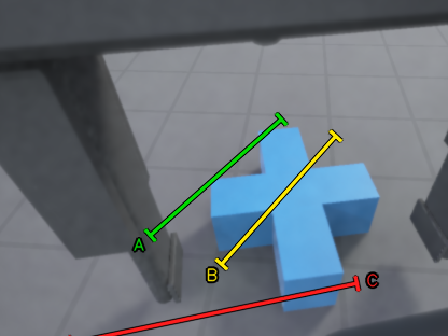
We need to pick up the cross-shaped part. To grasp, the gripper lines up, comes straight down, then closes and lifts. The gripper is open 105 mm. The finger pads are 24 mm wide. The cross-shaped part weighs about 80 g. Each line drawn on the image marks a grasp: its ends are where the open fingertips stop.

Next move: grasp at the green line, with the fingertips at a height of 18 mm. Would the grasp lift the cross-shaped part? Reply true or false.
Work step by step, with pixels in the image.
Open fingertips: [150, 235] and [281, 119]
Way in: clear.
The fingers overlap it by 10 mm from their tips.
They only catch its edge, so the first finger pushes it aside.
Answer: false
